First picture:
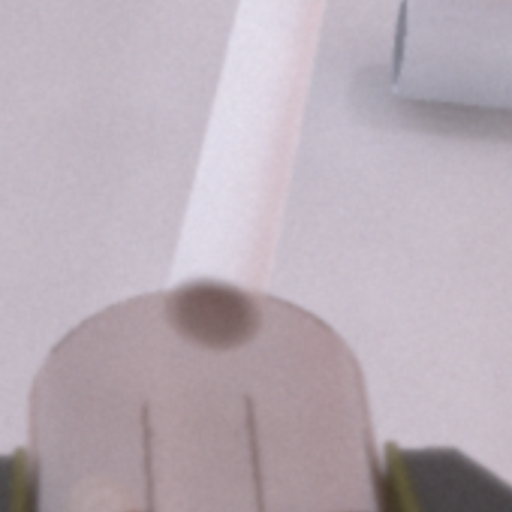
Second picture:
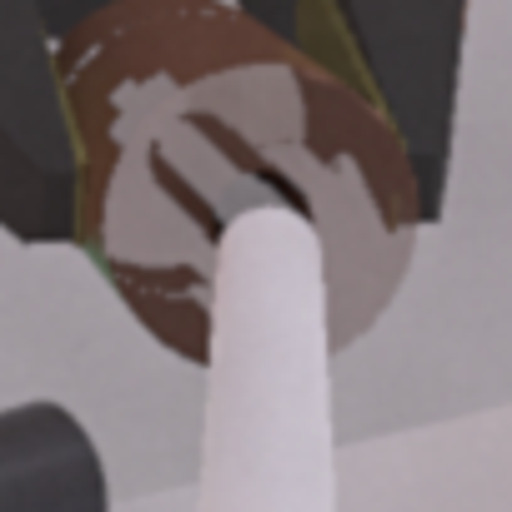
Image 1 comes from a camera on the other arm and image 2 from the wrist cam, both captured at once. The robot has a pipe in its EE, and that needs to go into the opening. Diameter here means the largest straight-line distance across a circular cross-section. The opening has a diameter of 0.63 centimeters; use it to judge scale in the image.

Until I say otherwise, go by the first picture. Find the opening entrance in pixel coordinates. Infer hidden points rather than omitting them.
(196, 407)
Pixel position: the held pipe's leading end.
(212, 314)
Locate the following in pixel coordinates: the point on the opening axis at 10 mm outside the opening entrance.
(186, 290)
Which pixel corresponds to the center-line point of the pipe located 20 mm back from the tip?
(257, 115)
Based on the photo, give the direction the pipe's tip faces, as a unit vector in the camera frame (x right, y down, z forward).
[-0.22, 0.58, -0.78]
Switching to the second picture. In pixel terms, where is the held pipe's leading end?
(269, 256)
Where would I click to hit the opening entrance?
(263, 222)
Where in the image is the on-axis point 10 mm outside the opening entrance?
(301, 258)
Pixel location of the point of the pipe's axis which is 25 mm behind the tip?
(268, 360)
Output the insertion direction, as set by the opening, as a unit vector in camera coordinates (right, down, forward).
[-0.12, -0.18, 0.98]
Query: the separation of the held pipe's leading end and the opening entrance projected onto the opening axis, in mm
8
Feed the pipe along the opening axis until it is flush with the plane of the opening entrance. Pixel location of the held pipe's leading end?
(240, 228)
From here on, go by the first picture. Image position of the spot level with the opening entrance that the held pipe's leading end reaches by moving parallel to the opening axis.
(221, 410)
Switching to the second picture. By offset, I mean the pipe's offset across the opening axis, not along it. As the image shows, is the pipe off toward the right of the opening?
No
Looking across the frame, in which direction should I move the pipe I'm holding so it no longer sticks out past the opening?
To the right.
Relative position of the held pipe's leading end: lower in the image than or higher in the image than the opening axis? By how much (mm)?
0 mm
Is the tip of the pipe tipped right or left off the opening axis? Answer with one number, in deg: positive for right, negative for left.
13
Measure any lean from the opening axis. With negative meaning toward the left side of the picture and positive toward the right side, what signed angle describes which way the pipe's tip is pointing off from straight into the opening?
+13°
